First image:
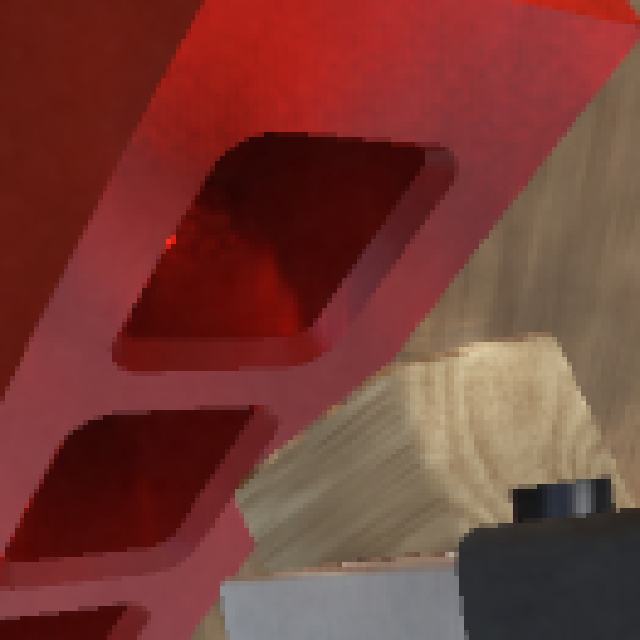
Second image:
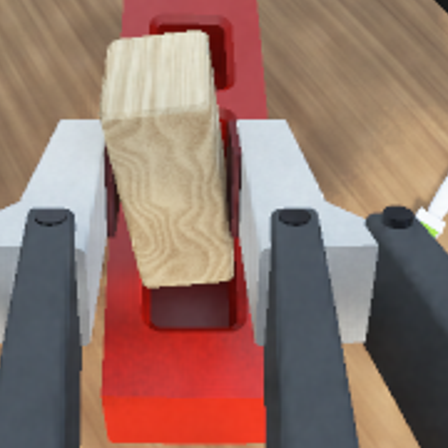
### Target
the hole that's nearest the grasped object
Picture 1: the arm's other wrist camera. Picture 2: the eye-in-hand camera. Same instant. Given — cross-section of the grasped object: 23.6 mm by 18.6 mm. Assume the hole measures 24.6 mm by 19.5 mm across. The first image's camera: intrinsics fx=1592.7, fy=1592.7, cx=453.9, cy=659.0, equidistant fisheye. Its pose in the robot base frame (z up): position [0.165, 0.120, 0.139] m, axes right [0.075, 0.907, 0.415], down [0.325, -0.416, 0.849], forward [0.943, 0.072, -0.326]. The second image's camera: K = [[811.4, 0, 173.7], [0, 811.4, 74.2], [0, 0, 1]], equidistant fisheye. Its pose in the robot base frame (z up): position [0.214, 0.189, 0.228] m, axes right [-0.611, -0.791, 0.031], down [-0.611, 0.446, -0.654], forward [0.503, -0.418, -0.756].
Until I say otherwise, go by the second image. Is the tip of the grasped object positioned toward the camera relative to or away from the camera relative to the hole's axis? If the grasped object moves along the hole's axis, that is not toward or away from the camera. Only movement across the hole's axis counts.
Toward
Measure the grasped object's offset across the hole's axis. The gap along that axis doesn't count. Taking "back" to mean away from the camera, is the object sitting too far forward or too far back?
too far forward
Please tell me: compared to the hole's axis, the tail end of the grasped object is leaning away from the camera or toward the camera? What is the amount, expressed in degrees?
Away, 13°
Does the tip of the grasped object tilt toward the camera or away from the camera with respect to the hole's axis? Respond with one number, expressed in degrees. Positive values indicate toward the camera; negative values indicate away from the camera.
13
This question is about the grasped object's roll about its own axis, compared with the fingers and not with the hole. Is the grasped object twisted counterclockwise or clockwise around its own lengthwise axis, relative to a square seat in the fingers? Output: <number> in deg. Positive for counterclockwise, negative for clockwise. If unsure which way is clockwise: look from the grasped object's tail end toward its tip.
-1
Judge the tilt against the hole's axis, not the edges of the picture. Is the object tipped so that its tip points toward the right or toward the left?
Its tip points toward the right.
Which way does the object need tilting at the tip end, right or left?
Left
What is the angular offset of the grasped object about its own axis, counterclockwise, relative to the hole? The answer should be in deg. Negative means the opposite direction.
0
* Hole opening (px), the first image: x=282, y=261
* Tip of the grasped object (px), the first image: x=387, y=407
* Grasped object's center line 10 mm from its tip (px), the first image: x=439, y=523
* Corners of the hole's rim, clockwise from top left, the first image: x=245, y=148, x=447, y=164, x=313, y=354, x=124, y=359
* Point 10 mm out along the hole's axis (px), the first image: x=328, y=353
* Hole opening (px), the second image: x=194, y=274
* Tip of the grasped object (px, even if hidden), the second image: x=188, y=243
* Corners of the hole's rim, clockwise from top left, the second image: x=151, y=226, x=235, y=228, x=239, y=324, x=149, y=323
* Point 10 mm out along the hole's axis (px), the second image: x=196, y=253
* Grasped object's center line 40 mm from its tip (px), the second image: x=159, y=90
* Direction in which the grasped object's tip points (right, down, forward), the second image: [0.14, 0.81, 0.58]
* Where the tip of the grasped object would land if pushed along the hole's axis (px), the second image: x=185, y=278
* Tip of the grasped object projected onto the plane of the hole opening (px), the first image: x=308, y=253
